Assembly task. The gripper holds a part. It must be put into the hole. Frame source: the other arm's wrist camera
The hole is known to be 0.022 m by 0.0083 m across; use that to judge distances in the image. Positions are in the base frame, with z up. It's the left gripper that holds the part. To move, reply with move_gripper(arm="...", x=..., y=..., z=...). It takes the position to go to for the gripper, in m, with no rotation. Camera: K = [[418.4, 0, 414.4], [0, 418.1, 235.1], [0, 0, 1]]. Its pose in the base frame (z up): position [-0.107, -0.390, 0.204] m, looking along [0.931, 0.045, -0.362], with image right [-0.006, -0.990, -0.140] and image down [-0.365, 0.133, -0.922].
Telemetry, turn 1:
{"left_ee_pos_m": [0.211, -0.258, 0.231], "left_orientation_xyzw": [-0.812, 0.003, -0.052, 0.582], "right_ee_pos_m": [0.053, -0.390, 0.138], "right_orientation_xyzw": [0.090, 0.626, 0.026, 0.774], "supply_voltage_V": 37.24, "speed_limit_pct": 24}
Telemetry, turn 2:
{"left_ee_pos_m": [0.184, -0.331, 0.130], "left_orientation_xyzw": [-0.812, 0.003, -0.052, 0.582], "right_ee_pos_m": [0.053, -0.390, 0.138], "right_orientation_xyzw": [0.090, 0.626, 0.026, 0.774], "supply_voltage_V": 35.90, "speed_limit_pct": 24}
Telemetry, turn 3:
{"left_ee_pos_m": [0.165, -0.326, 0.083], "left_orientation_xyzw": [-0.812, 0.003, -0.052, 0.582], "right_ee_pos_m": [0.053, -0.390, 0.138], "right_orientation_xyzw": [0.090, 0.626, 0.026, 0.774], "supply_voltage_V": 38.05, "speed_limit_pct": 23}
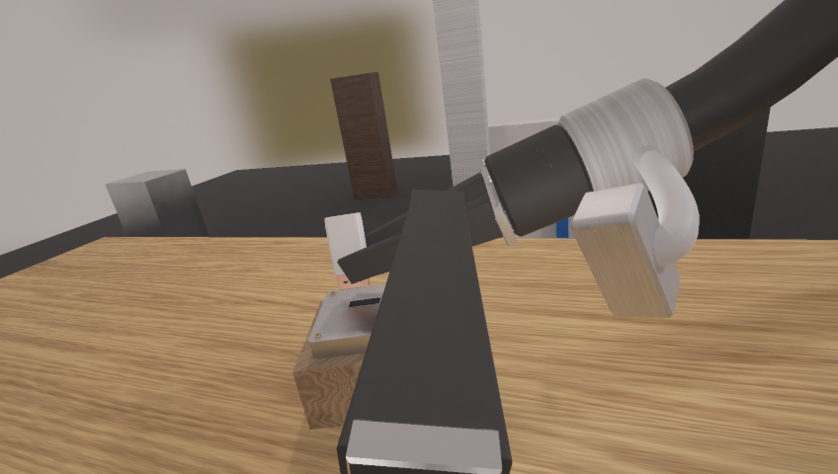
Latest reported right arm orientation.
[0.090, 0.626, 0.026, 0.774]
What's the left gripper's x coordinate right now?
0.165 m
